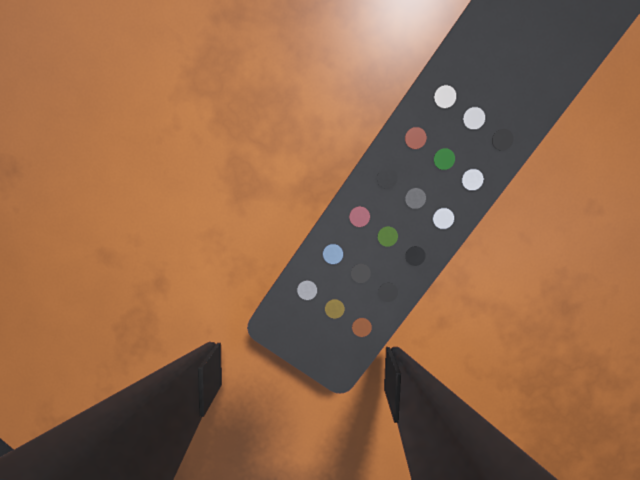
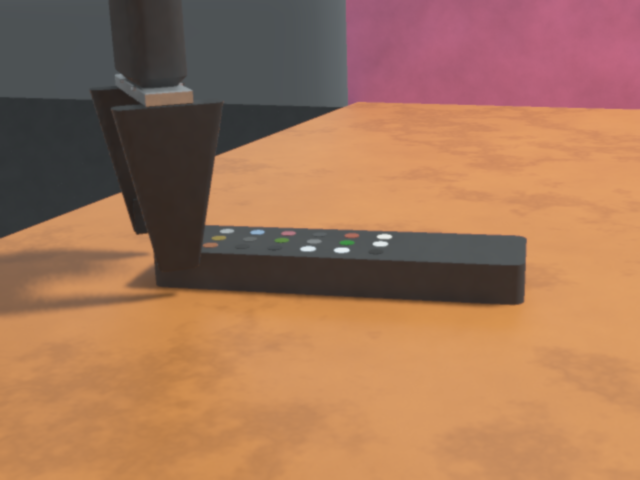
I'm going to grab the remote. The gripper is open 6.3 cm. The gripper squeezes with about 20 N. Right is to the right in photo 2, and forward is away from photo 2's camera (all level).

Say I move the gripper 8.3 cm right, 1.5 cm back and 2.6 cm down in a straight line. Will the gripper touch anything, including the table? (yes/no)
yes
